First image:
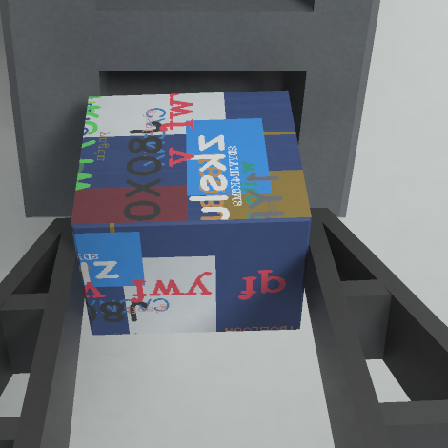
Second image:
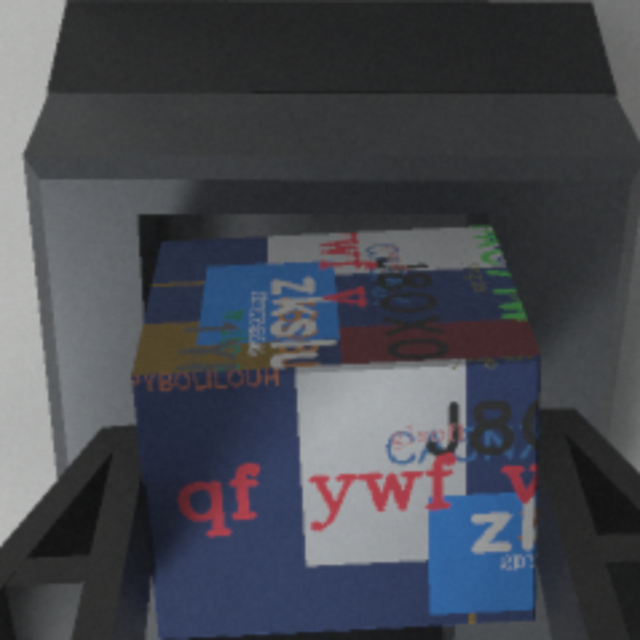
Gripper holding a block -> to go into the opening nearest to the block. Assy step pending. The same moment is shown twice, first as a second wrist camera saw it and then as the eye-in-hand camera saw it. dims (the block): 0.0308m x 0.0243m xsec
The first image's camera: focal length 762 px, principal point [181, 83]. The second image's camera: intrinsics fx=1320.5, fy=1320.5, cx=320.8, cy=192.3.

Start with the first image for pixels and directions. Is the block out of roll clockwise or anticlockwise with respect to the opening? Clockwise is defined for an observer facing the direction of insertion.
anticlockwise
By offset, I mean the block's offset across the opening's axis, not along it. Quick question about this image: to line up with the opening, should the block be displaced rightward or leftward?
It should be displaced rightward.
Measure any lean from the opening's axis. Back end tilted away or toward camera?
away
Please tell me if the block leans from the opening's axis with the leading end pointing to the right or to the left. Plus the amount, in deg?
right, 0.9 degrees
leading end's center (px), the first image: [190, 149]
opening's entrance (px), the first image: [201, 139]
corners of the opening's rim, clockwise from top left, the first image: [99, 71], [306, 71], [292, 201], [105, 201]
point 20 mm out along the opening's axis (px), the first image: [206, 219]
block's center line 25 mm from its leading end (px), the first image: [193, 273]
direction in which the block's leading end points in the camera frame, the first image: [-0.01, -0.62, 0.78]
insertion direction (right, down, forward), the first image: [-0.02, -0.52, 0.86]
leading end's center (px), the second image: [331, 348]
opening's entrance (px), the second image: [312, 332]
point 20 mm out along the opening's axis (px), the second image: [314, 463]
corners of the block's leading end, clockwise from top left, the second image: [162, 240], [490, 224], [489, 449], [182, 464]
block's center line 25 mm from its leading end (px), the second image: [341, 494]
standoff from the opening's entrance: 2.8 mm
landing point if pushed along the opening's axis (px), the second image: [331, 332]
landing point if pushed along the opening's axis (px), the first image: [190, 139]
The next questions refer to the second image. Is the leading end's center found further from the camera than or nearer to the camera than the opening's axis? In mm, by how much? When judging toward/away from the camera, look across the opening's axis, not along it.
further, 0.1 mm
